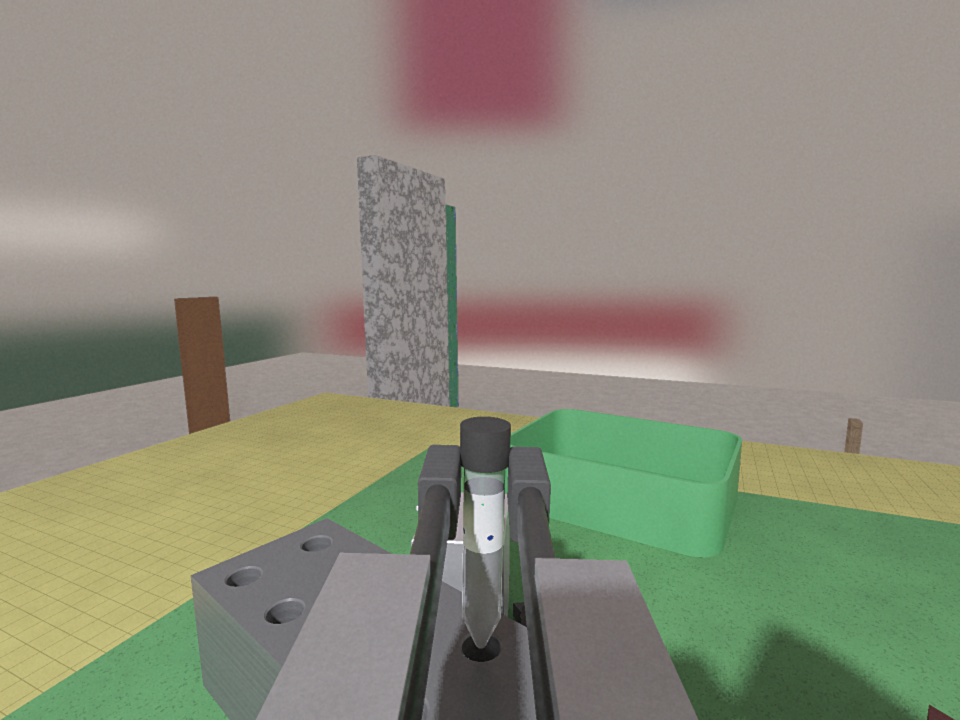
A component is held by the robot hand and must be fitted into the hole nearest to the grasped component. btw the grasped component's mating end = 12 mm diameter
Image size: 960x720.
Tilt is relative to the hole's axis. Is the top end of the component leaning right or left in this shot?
Right.
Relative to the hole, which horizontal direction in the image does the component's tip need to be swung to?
Right
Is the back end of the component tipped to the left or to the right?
right
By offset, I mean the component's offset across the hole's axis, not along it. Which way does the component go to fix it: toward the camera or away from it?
Away from the camera, 3.8 mm.
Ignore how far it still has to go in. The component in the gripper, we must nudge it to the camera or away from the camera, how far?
Away from the camera, 3.8 mm.
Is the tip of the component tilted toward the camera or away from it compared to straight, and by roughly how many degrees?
Away from the camera, 2.0°
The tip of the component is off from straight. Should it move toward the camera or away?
toward
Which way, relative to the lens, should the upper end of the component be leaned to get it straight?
Away from the lens
